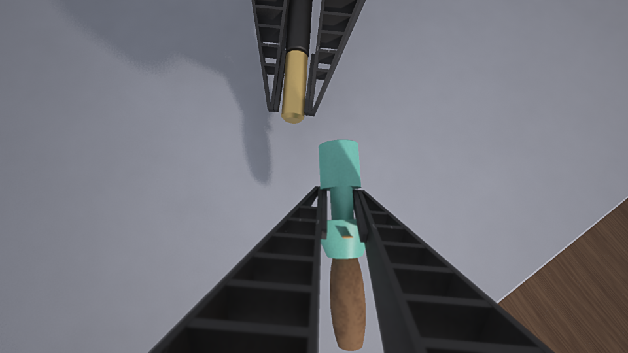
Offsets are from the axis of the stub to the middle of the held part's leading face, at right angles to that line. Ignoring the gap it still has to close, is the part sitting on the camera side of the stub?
Yes

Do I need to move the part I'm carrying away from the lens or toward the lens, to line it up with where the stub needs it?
I need to move it away from the lens.

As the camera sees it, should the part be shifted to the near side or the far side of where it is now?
the far side

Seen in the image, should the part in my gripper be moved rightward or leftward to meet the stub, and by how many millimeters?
Leftward, 22.8 mm

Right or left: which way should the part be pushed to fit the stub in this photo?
It should be pushed to the left.

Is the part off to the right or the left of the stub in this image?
The right

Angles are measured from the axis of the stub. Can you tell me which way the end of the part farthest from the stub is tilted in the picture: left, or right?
Right

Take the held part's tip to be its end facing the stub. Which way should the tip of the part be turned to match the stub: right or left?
Right
